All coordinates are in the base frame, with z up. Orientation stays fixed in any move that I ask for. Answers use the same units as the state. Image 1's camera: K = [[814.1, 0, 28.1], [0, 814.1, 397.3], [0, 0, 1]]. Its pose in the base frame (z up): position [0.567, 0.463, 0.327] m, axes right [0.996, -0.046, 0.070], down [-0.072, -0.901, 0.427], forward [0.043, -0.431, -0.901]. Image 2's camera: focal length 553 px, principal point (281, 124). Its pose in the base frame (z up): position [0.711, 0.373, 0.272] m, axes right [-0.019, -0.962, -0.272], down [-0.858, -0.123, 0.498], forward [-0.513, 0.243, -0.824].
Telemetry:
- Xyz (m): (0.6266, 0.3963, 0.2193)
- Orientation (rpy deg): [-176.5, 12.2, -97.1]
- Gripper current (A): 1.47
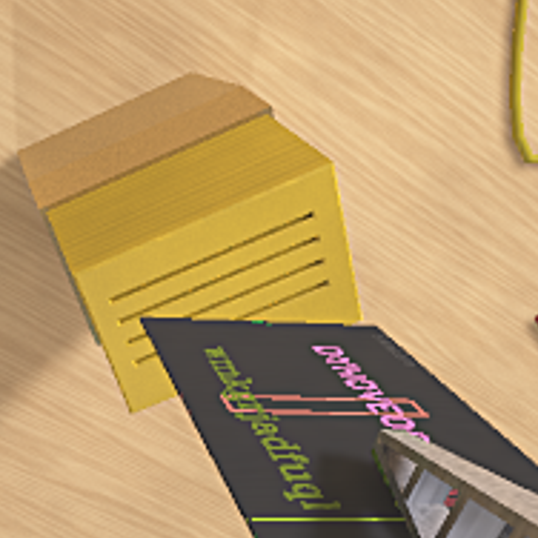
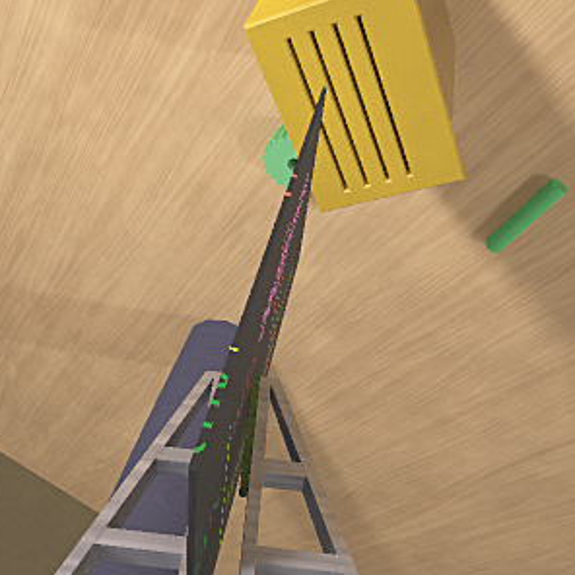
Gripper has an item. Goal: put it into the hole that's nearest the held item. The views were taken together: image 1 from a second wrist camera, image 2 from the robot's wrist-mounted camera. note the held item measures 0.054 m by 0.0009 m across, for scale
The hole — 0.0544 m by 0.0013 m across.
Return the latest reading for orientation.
[-176.5, 12.2, -97.1]

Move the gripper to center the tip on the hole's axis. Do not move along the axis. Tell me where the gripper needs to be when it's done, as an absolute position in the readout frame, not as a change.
(0.6265, 0.3962, 0.2193)
